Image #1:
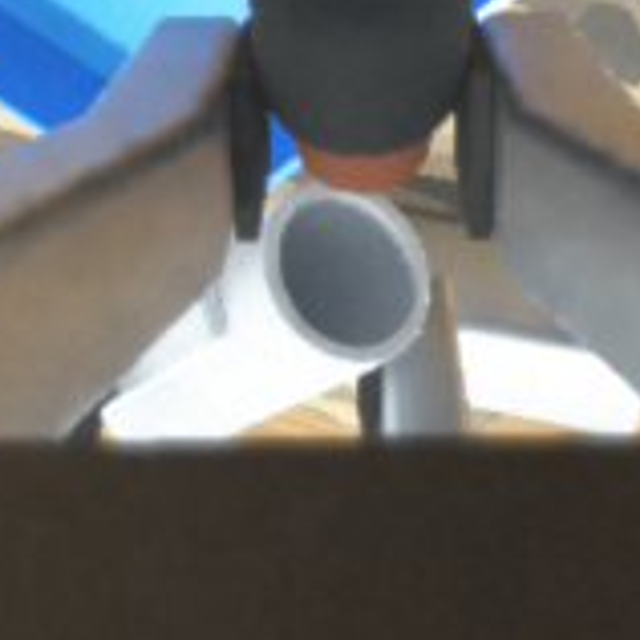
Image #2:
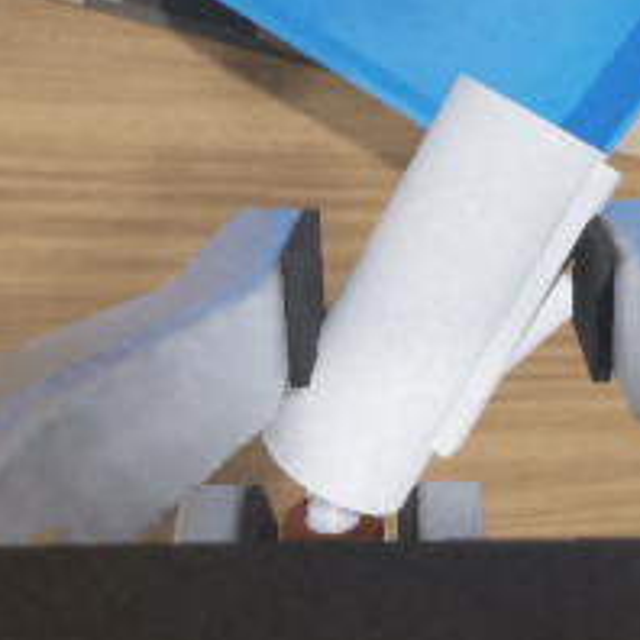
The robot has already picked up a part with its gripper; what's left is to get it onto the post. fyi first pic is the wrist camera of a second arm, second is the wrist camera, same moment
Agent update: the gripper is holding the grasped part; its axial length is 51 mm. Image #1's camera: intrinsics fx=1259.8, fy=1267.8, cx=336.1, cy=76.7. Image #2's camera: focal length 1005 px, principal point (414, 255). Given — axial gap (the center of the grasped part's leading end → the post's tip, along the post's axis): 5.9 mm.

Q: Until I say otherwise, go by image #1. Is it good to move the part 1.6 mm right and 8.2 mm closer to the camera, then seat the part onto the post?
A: No. That move goes the wrong way. Tilt the part's rear end 31 degrees right and 8 degrees closer to the camera, pivoting on its leading end. Shift the part 1.6 mm right and 8.2 mm farther from the camera. Then push it straight on.
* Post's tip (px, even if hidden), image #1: (362, 170)
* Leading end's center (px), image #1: (349, 268)
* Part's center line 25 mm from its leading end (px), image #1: (246, 329)
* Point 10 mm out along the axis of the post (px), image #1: (363, 217)
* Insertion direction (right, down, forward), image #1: [-0.03, -0.58, -0.81]
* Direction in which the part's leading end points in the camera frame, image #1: [0.49, -0.41, -0.77]
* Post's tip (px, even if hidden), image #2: (329, 473)
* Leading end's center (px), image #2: (332, 466)
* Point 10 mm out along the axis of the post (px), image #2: (325, 408)
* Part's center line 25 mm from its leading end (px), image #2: (426, 301)
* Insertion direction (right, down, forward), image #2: [0.03, 0.95, 0.31]
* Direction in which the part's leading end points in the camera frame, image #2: [-0.49, 0.86, 0.17]
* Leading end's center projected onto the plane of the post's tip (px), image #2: (334, 506)
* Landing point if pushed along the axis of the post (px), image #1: (348, 241)
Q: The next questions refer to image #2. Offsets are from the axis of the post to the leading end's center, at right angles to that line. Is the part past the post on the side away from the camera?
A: No
